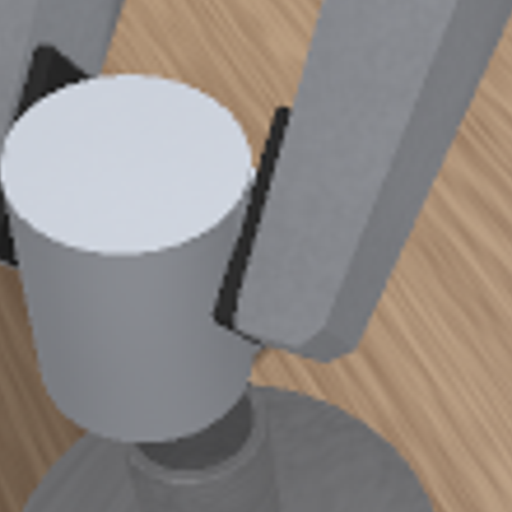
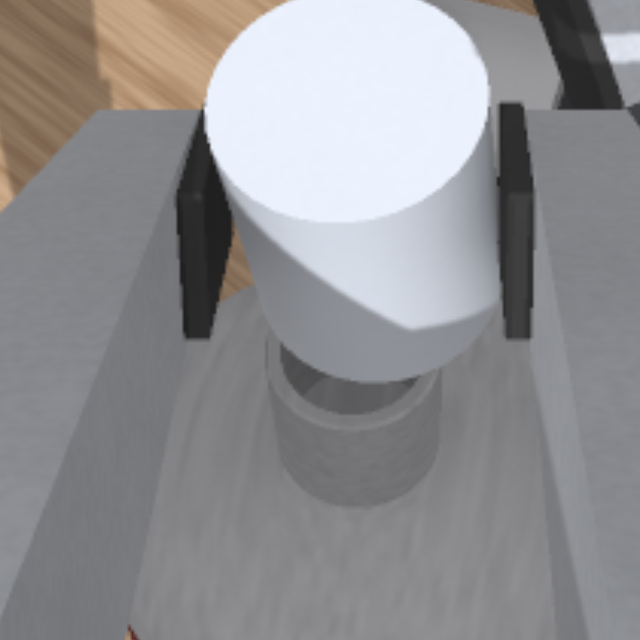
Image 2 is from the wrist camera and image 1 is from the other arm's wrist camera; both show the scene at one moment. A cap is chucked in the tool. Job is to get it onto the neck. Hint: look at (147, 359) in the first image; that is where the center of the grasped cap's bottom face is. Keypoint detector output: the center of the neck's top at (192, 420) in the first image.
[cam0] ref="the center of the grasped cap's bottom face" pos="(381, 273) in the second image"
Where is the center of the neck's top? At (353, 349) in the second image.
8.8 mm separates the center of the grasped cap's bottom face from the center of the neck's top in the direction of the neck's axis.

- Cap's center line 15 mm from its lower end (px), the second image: (358, 159)
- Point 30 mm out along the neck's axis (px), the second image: (337, 111)
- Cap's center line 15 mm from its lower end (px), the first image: (133, 229)
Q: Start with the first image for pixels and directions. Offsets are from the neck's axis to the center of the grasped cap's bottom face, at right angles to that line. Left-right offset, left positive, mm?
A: 2.6 mm
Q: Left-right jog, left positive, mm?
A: -2.6 mm
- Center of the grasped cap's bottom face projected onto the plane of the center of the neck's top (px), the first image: (163, 423)
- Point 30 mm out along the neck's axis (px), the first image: (137, 163)
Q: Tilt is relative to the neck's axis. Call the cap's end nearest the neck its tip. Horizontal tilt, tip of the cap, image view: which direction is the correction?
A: Right
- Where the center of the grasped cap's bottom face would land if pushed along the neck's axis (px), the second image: (383, 334)
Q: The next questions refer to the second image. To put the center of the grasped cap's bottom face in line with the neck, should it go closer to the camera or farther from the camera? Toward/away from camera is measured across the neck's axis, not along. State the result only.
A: Closer
